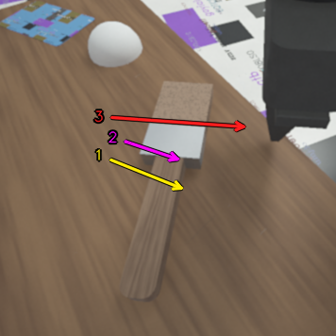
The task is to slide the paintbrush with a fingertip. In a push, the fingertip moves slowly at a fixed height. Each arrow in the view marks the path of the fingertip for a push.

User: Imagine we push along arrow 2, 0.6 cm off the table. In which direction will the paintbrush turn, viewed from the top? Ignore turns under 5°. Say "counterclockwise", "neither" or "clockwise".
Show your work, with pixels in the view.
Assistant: The push goes from (125, 141) to (177, 159).
In the view, it goes mostly right.
The center of mass is at (172, 155).
The push's line passes through the center of mass.
Pushing right, through the center of mass, slides it with almost no turn.
Answer: neither
